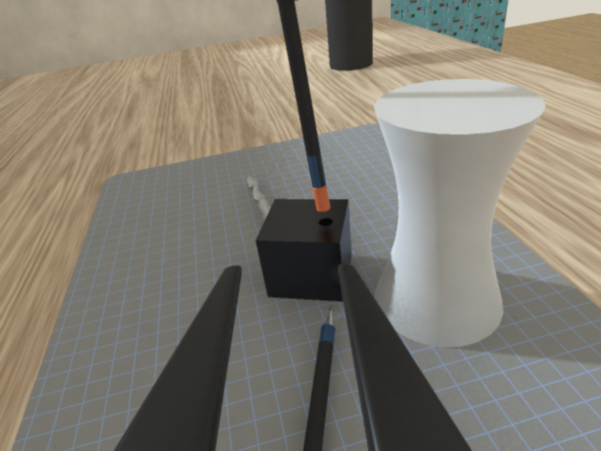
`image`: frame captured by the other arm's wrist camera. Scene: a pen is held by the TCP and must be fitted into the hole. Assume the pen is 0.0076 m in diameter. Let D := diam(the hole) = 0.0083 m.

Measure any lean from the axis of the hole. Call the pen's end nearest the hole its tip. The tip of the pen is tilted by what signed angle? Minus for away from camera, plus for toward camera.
+6°
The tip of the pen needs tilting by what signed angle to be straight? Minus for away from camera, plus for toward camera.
-6°
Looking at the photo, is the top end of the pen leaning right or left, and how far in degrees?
Left, 4°
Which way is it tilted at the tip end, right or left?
right
